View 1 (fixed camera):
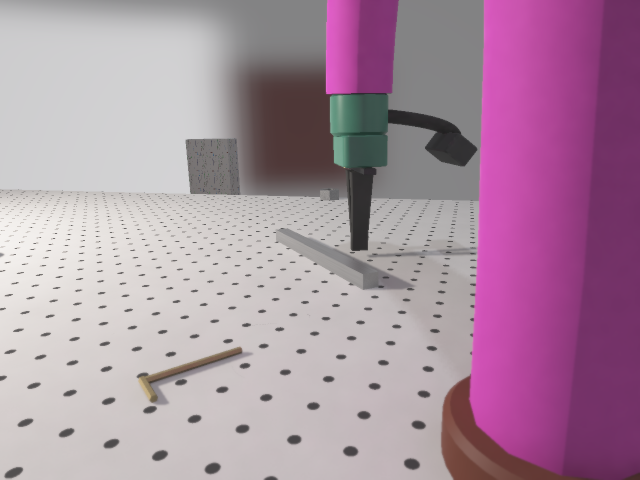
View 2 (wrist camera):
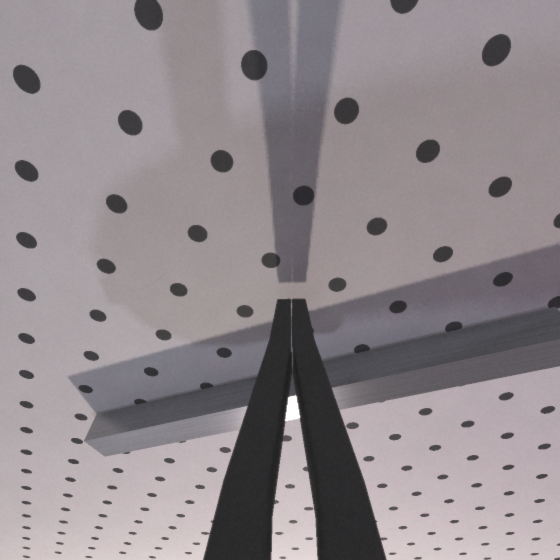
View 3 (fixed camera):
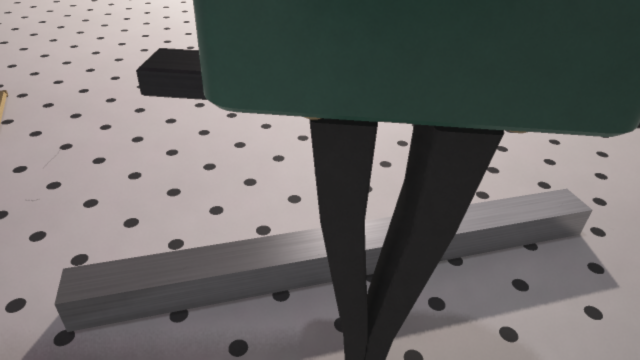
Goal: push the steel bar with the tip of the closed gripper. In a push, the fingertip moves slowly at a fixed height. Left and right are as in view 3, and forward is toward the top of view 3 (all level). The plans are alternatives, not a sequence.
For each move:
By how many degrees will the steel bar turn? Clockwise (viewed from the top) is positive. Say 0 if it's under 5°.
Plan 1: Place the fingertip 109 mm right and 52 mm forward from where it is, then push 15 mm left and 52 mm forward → -18
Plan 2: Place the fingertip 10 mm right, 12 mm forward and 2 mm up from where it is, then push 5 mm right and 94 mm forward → -26
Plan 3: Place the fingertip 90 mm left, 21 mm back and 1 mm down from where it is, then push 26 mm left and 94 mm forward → 26
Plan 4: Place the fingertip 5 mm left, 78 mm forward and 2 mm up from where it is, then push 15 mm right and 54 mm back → 20
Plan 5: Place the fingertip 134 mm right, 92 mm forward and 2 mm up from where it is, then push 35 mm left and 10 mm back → 0
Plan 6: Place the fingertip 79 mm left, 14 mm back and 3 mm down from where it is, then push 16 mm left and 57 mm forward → 16
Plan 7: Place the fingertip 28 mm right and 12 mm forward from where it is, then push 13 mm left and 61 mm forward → -21
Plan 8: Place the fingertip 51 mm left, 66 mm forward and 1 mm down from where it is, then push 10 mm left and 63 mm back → -19
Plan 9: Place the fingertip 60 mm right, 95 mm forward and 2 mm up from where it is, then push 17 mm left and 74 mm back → 28
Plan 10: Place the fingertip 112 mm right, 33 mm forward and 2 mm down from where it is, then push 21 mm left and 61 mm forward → -16
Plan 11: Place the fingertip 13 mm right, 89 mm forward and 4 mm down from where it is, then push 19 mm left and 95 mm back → 33
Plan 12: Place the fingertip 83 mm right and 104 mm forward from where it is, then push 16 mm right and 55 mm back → 17
